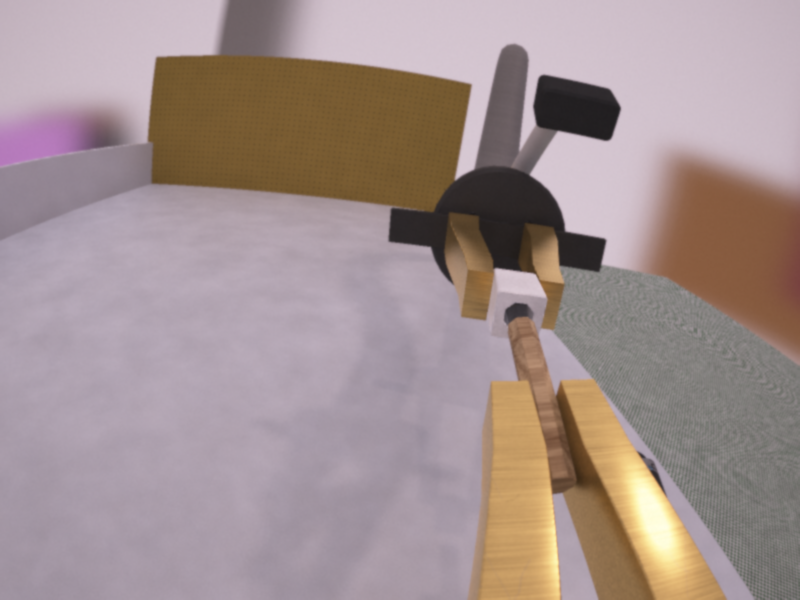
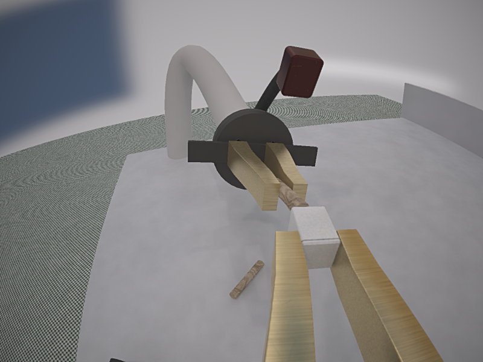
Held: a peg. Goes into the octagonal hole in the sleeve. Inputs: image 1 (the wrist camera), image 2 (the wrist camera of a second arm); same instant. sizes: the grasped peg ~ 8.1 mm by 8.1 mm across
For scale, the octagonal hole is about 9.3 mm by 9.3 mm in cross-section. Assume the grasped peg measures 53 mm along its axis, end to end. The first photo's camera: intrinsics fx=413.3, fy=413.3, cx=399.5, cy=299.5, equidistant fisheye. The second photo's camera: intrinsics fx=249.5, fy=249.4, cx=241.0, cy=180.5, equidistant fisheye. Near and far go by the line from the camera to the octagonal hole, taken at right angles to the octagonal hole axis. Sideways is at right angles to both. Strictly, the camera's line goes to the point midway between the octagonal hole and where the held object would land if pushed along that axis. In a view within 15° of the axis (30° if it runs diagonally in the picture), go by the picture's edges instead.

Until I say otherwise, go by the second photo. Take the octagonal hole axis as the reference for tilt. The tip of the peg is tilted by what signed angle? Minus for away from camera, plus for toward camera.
+11°

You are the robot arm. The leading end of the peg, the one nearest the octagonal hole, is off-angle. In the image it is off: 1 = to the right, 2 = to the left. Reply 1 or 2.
1

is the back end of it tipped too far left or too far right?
left

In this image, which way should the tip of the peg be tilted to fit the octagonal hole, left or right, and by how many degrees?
Left, 13 degrees
